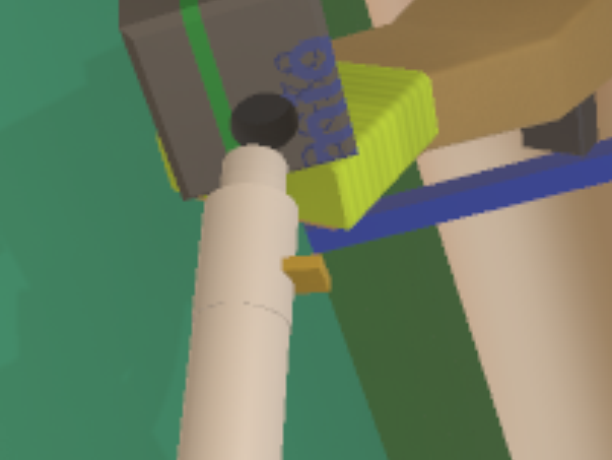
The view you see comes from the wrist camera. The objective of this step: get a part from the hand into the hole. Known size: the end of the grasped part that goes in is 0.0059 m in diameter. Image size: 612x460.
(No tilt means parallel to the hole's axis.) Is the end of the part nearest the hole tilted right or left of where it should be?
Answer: right

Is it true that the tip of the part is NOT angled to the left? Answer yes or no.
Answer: yes

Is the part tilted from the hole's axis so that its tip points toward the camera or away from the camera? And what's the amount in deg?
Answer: Toward, 20 deg

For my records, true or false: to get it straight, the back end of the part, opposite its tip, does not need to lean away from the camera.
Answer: True

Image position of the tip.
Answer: [255, 163]

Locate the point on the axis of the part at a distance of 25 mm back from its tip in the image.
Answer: [233, 418]

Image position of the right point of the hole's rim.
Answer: [298, 117]

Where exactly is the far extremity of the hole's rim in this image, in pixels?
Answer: [268, 151]

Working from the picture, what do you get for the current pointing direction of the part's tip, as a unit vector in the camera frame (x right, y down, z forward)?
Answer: [0.11, -0.85, 0.51]

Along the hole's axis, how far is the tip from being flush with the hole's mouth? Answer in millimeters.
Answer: 6 mm

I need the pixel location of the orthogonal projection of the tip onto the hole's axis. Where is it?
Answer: [270, 157]

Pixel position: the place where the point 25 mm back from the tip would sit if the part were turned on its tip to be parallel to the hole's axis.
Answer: [283, 351]

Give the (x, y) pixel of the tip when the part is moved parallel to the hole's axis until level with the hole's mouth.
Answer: [249, 128]
